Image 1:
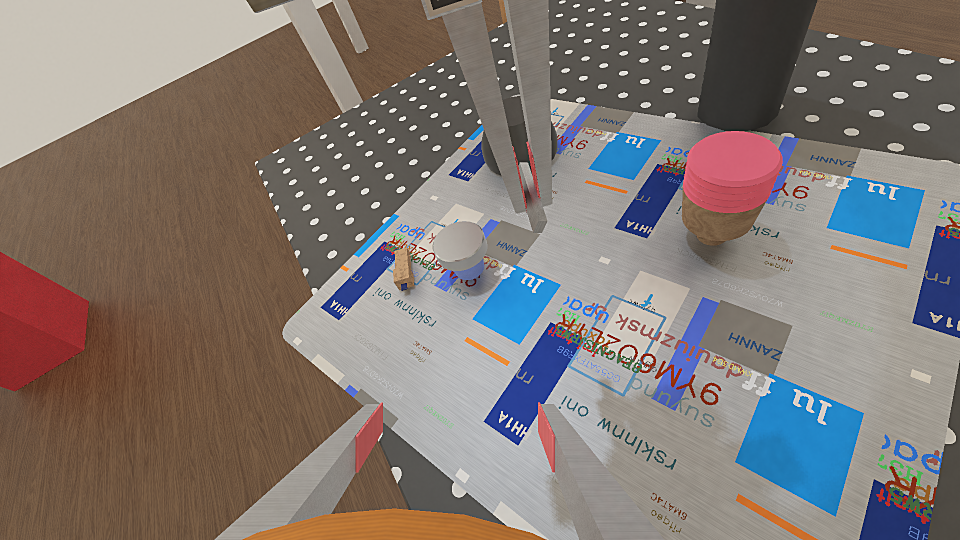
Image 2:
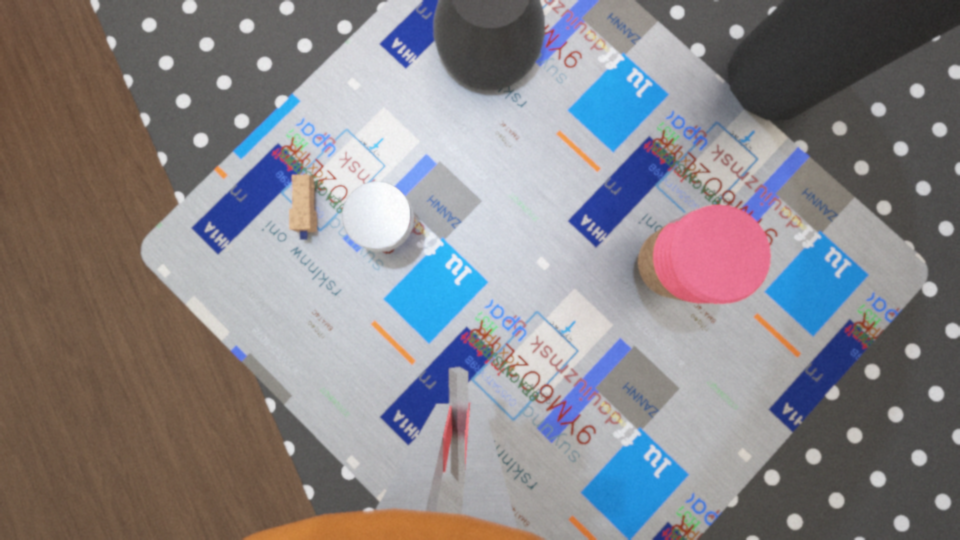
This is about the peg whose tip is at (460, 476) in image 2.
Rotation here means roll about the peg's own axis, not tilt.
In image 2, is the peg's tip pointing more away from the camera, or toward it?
away
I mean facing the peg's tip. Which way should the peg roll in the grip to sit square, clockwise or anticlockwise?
anticlockwise
